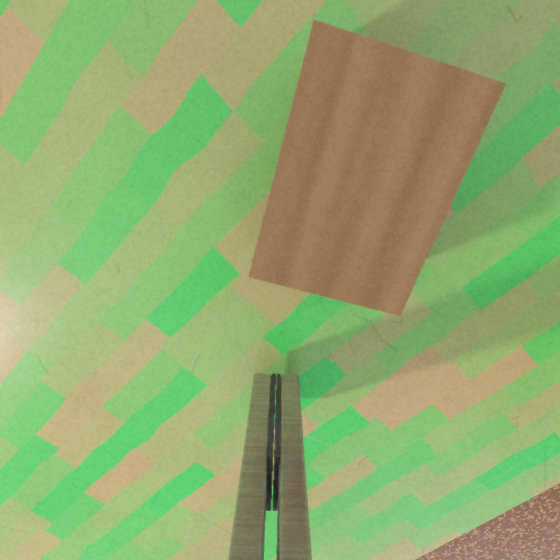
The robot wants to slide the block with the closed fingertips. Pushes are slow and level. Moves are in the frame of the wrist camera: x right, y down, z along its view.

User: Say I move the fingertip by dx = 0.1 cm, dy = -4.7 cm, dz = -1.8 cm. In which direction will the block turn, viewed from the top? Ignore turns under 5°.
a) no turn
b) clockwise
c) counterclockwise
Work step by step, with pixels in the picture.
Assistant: The push goes from (275, 396) to (278, 228).
In the picture, it goes mostly up.
The center of mass is at (351, 186). Projected to the push's height, it's at (346, 184).
The push's line passes left of the center of mass.
Pushing up, left of the center of mass, turns it clockwise.
Answer: b
